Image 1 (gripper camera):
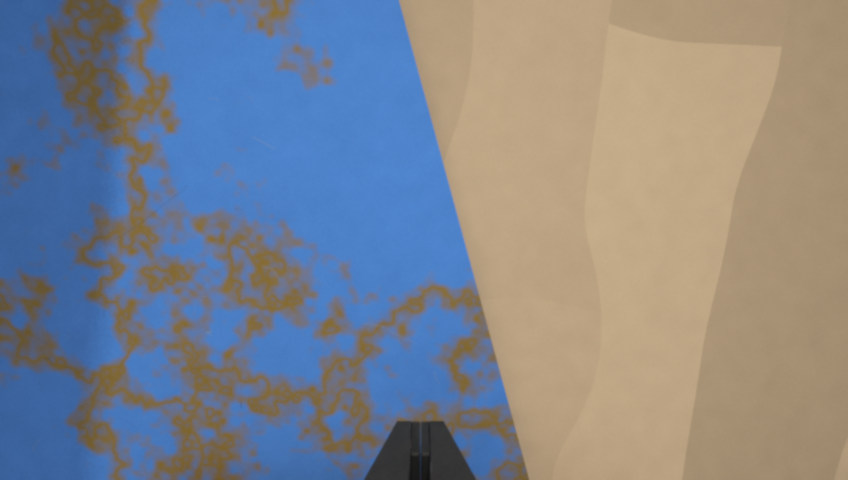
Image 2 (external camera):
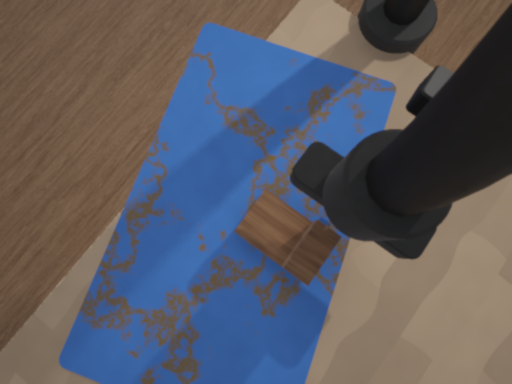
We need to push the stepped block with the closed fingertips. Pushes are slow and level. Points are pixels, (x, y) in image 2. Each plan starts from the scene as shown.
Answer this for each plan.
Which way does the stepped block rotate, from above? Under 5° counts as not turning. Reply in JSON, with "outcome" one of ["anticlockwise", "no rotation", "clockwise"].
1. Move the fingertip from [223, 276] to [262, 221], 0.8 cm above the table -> {"outcome": "clockwise"}
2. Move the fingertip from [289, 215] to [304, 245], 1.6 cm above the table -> {"outcome": "clockwise"}
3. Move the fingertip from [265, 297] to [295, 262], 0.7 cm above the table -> {"outcome": "anticlockwise"}
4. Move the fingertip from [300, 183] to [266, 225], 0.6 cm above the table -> {"outcome": "anticlockwise"}
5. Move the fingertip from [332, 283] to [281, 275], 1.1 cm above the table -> {"outcome": "clockwise"}
